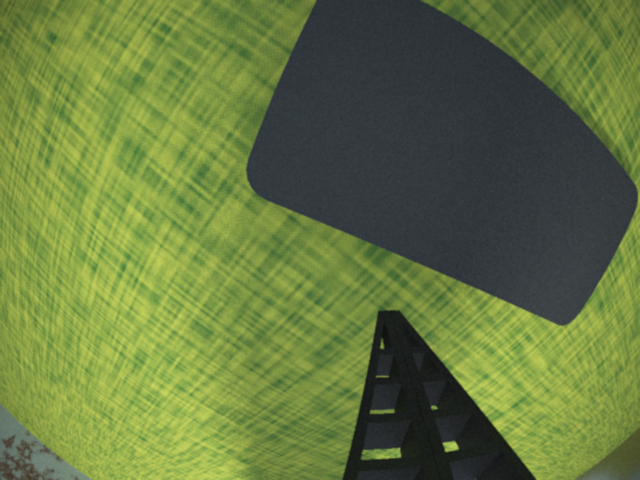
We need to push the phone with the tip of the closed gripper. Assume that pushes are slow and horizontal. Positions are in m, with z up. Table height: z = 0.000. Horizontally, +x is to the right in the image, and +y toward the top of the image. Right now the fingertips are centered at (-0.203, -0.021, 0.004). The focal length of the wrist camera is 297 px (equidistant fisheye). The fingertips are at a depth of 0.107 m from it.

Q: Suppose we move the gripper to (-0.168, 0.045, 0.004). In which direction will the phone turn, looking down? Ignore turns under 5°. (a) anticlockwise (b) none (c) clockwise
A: c
